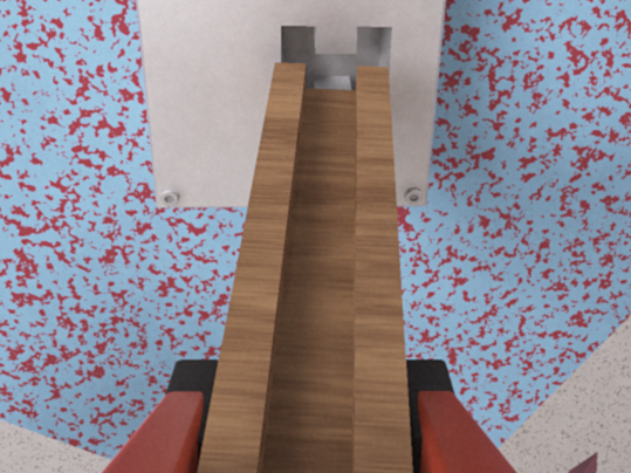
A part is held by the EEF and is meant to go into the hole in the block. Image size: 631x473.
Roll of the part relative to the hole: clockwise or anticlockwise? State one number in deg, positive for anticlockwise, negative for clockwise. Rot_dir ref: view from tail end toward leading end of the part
0.0

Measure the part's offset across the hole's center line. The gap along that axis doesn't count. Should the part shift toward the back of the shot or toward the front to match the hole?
Toward the front

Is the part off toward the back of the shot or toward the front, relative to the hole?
Toward the back

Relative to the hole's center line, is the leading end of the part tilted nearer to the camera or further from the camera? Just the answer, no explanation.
nearer

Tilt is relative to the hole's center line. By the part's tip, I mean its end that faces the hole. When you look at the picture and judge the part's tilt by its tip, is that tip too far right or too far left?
The tip is too far right.

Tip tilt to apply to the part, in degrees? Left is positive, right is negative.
+6.5°

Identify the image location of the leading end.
(330, 108)

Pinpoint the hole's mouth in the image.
(335, 78)

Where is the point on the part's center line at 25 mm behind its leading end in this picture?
(326, 165)

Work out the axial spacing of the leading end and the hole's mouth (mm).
13.1 mm

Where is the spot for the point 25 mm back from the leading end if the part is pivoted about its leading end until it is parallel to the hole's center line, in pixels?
(334, 145)

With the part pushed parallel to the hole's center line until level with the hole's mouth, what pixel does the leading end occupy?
(328, 92)
